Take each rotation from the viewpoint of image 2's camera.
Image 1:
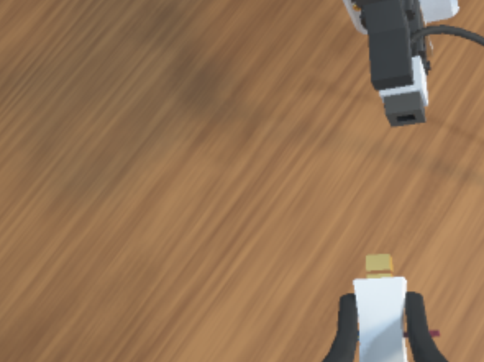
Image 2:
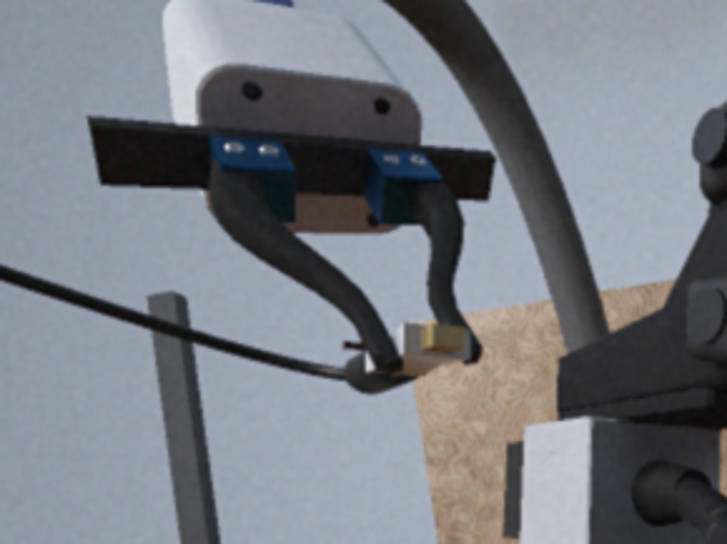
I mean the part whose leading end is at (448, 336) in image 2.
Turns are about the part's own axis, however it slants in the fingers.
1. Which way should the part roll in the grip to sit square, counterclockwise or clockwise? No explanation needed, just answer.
counterclockwise
